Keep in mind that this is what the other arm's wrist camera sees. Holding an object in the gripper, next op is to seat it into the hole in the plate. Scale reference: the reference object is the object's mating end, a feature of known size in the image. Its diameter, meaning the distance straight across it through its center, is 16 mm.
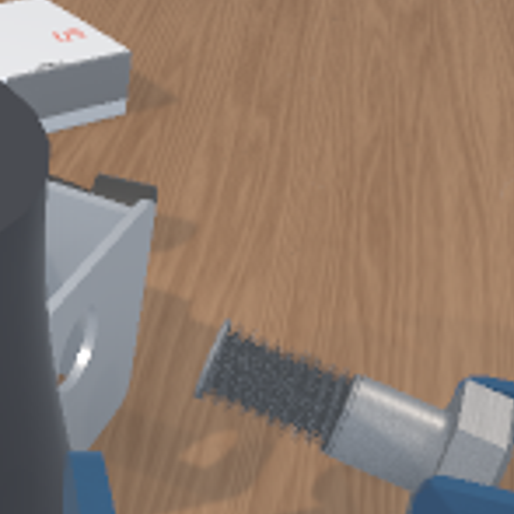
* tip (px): (209, 357)
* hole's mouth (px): (78, 349)
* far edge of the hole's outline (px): (90, 353)
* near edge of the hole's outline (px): (65, 345)
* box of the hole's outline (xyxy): [57, 306, 97, 392]
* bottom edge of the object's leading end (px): (193, 395)
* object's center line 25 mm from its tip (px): (338, 412)
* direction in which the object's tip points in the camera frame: [-0.89, -0.39, 0.23]
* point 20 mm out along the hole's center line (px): (178, 386)
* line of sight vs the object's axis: 87°

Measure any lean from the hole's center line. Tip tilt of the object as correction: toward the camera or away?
As correction, the tip should be tilted 9° away from the camera.

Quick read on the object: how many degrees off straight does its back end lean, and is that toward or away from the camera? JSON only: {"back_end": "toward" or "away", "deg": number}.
{"back_end": "away", "deg": 9}

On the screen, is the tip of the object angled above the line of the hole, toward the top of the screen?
Yes

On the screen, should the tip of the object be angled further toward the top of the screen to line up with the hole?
No
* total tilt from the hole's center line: 9°
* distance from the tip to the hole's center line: 6.7 mm
